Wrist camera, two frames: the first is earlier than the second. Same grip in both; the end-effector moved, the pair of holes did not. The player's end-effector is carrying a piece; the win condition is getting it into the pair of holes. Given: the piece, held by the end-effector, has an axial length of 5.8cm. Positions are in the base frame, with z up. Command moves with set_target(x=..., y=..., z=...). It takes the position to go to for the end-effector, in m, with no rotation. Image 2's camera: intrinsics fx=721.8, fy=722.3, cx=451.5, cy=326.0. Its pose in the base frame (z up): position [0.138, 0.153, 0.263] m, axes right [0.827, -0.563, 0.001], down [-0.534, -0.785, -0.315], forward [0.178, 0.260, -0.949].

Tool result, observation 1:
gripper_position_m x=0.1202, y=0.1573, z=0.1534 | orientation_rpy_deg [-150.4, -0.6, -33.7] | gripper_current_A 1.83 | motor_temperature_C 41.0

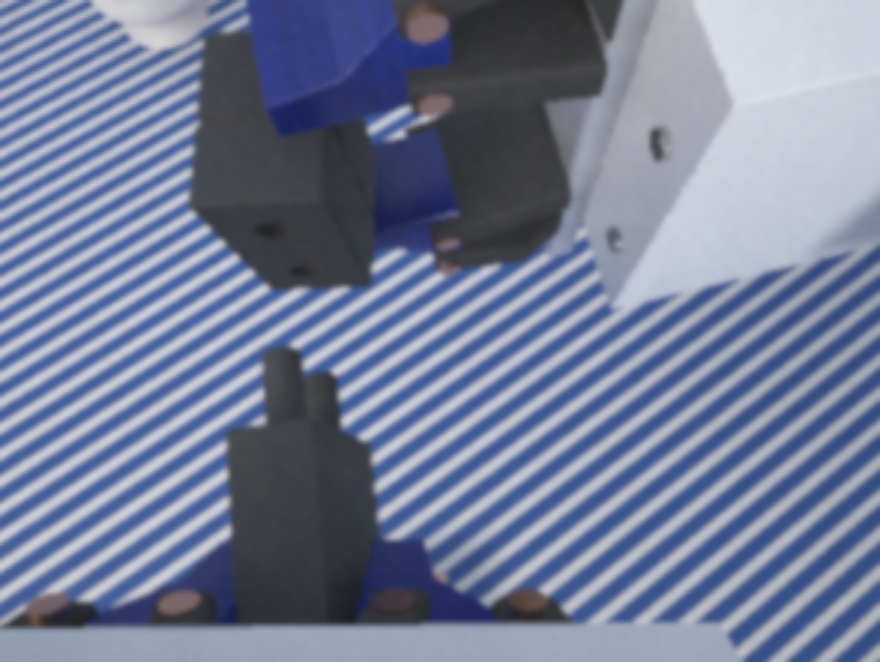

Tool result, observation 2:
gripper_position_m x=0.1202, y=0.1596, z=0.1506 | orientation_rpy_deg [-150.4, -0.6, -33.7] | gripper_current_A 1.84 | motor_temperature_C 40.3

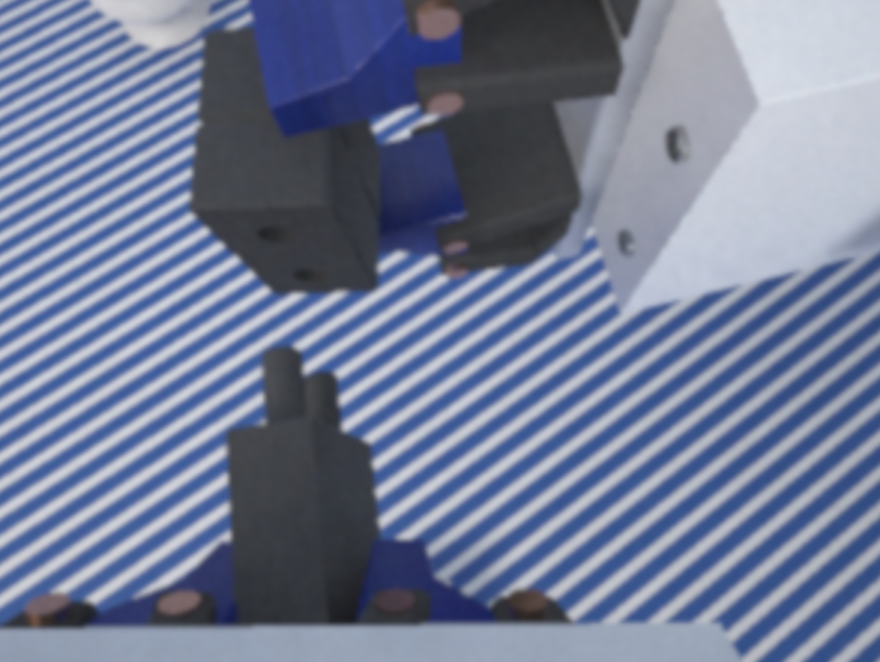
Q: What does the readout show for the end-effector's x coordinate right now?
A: 0.1202
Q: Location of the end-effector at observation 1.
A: x=0.1202, y=0.1573, z=0.1534
